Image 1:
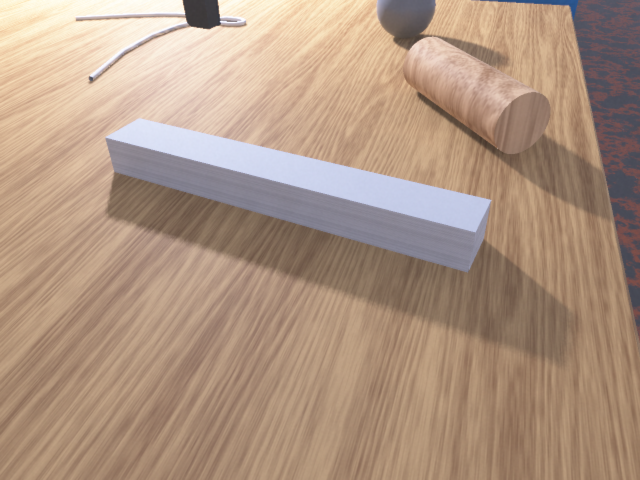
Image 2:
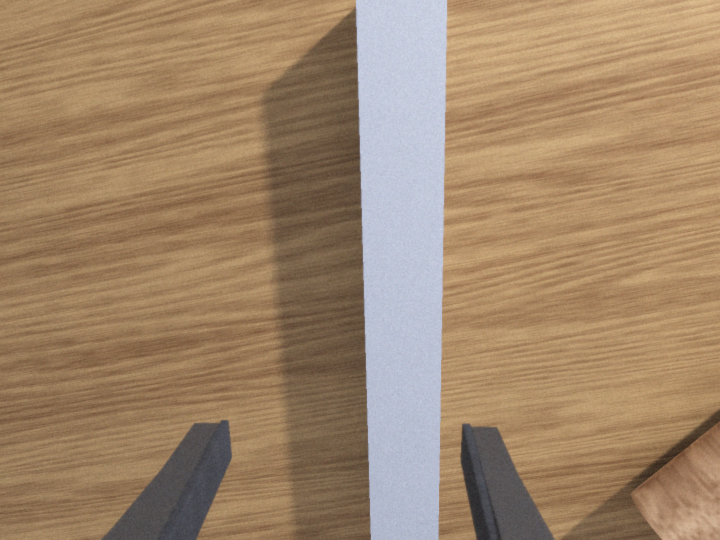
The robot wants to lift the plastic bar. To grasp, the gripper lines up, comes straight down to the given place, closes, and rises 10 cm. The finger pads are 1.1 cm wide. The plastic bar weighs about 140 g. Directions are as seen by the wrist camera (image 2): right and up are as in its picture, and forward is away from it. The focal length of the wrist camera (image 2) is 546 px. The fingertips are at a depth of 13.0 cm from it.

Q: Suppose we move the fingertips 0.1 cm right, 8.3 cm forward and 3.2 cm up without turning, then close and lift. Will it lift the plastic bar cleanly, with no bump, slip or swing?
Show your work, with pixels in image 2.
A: Open fingertips: [282, 292] and [422, 292]
Their height above the table: 2.0 cm
Way in: a finger hits the plastic bar at [427, 282].
Answer: No.

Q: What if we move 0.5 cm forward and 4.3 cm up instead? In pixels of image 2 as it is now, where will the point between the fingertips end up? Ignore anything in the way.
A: [345, 261]

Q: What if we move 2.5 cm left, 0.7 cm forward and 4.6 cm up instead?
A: [247, 248]

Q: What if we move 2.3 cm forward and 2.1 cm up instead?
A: [347, 339]

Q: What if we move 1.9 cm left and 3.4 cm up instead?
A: [265, 296]

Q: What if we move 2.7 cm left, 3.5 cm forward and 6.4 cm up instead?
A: [258, 194]

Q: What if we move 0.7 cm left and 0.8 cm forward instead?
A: [316, 429]

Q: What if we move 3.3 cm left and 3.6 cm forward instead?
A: [238, 403]

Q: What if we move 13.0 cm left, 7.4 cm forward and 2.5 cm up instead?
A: [2, 312]
